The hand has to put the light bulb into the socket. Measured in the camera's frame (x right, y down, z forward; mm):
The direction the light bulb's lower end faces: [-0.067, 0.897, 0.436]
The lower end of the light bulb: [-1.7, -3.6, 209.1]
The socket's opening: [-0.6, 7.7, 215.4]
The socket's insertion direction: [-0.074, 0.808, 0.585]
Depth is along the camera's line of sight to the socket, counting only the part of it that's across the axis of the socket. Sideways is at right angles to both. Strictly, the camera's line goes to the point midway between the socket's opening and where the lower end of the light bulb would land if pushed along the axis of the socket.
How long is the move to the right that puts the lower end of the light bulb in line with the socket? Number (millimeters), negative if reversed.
2
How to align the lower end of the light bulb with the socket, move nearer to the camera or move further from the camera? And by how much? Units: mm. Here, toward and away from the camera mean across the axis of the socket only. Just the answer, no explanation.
Nearer, 1 mm
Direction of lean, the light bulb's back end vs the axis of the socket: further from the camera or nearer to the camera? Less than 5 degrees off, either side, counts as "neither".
Further
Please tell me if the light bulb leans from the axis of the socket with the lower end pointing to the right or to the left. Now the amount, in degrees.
Right, 1 degree
